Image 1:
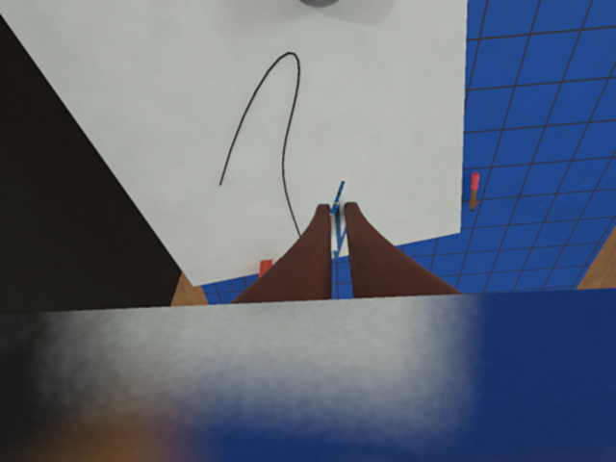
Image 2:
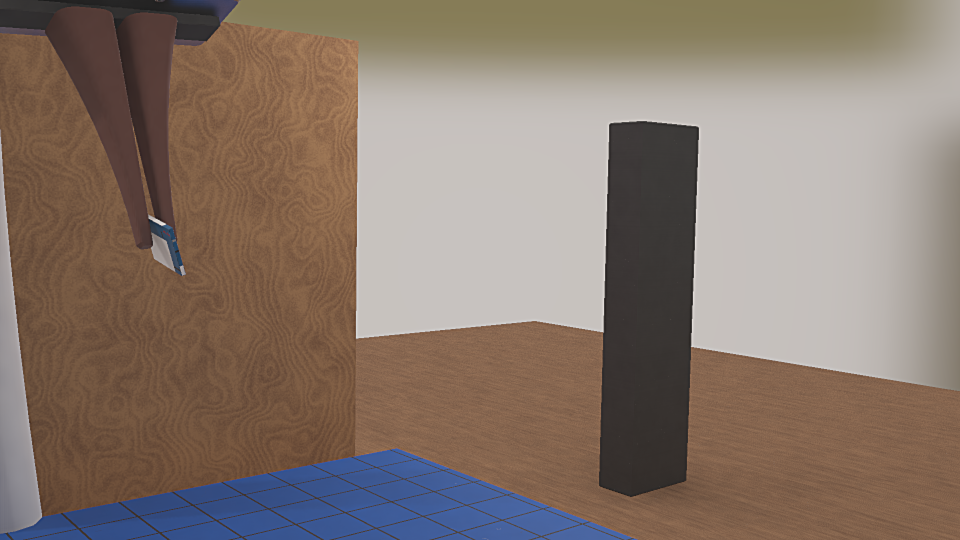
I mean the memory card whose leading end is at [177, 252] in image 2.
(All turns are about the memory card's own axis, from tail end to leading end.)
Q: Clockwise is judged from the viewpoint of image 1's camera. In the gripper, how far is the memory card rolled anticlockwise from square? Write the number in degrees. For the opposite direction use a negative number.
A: -17
